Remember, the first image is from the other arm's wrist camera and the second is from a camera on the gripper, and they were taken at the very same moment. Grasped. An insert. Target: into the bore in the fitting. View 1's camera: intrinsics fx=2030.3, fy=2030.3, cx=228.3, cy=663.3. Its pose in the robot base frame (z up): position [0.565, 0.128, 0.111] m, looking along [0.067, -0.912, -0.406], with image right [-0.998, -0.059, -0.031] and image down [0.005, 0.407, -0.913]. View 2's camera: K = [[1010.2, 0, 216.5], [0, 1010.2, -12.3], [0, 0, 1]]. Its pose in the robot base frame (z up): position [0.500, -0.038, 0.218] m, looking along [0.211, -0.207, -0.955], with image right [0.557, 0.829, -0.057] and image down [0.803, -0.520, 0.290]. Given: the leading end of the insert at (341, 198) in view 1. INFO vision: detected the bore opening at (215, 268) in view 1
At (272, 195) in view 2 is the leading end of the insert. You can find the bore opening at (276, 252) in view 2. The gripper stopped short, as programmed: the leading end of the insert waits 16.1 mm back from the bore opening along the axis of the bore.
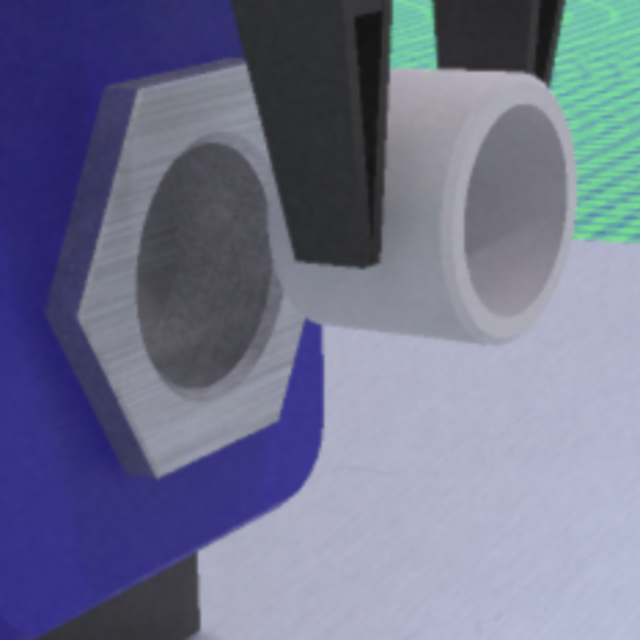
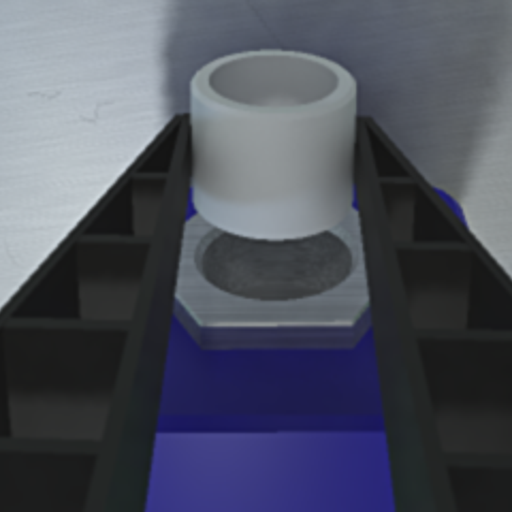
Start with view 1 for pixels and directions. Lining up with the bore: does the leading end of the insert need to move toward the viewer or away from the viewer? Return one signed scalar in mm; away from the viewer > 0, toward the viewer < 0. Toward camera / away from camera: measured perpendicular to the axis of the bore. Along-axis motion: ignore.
+2.1

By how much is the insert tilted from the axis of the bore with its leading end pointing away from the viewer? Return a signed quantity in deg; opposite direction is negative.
+3

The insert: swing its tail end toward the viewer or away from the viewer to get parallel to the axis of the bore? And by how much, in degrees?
away, 3 deg

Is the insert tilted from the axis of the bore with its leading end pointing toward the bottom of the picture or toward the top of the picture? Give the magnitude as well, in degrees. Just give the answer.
down, 1 deg

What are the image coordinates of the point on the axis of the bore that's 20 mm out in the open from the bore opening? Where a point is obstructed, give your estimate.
(373, 288)

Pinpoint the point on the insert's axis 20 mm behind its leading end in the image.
(511, 211)

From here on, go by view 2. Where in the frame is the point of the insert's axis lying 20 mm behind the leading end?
(273, 83)

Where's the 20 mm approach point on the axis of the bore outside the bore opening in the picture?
(272, 149)

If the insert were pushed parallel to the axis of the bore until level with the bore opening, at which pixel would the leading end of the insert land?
(275, 281)

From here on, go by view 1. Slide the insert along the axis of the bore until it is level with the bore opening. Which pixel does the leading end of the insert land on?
(213, 185)

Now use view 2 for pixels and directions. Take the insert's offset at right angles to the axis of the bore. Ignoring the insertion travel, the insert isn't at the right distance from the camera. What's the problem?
It's too close to the camera.

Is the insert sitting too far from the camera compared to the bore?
No
